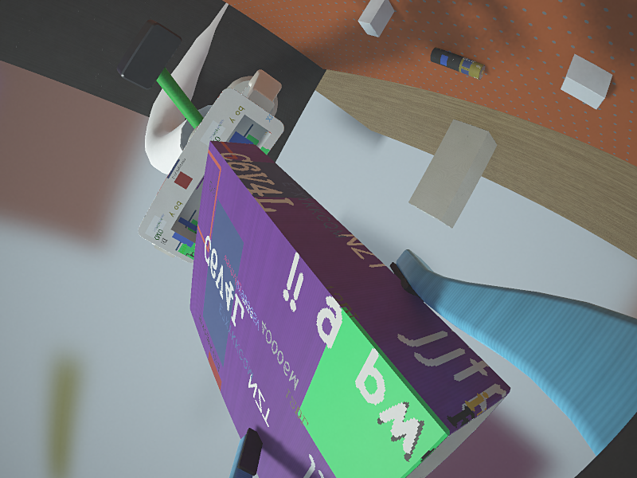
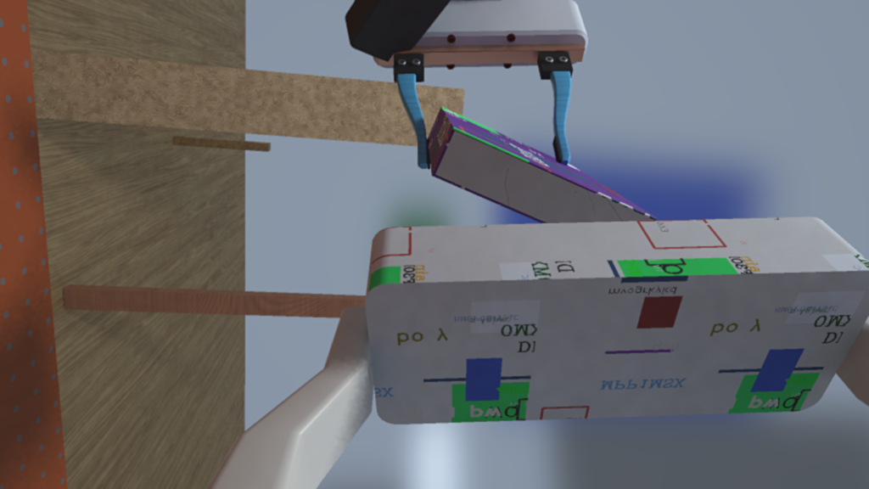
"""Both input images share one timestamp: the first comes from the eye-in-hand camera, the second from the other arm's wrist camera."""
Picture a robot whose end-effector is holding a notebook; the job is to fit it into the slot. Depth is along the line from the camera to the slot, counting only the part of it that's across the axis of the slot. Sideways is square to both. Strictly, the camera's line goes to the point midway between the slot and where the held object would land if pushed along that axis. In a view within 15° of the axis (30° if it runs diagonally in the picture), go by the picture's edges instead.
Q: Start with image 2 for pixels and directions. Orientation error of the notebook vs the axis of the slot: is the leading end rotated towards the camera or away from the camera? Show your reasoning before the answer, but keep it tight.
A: Leading end at (547, 197)
50 mm back along its center line: (521, 172)
If it were straight, that would be at (523, 139)
The difference has a component of 28.3 px away from the camera
At about 2.07 px/mm, that's 28.3 / 2.07 = 13.7 mm
Its tail end leans asin(13.7 / 50) = 16° that way, so its leading end points towards the camera
Answer: towards

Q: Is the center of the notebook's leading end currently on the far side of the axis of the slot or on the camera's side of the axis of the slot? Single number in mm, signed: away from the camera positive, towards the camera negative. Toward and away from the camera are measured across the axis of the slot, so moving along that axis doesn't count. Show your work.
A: Image 2: leading end at (547, 197), slot at (574, 314)
Image 1: leading end at (216, 234), slot at (218, 181)
Let g be the gap along the axis, d the offset away from image 2's camera, and s the offset to the right in image 2
s ≈ 4.3 mm
In image 2 it looks 40.9 mm out along the axis: 0.7 g - 0.71 d + 0.02 s = 40.9
In image 1 it looks 21.9 mm out along the axis: 0.25 g + 0.79 d + 0.56 s = 21.9
Solving: g = 63.1 mm, d = 4.7 mm
Answer: 4.7

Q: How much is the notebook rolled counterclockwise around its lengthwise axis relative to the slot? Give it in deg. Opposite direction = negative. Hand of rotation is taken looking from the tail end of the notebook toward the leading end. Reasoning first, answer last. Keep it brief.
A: Across its leading end, its midline runs from (535, 219) to (558, 175)
Matched to the slot, that would run from (546, 221) to (548, 173)
So it's rolled about 25° counterclockwise
Answer: 25

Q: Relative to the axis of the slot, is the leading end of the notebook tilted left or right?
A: right

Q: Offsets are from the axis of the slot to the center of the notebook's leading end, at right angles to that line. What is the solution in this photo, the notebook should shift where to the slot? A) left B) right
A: A

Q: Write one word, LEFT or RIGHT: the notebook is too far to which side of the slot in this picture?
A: RIGHT

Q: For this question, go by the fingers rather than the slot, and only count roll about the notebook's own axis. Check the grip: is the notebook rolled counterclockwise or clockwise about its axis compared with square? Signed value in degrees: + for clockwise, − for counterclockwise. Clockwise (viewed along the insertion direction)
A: -25

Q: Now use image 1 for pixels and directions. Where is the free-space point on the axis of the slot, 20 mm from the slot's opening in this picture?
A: (218, 191)

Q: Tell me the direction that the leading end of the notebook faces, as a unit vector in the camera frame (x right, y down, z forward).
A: [-0.48, -0.52, 0.71]

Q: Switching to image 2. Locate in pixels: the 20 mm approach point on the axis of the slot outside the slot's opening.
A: (557, 266)

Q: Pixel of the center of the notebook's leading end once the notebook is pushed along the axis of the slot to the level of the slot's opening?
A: (596, 322)

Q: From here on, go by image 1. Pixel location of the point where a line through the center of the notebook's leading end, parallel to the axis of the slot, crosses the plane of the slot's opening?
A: (217, 192)

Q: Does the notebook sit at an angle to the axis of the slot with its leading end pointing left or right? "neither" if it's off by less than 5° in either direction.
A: left

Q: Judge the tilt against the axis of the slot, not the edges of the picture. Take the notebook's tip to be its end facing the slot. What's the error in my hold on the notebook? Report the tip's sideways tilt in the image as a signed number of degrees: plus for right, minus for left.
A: -15°
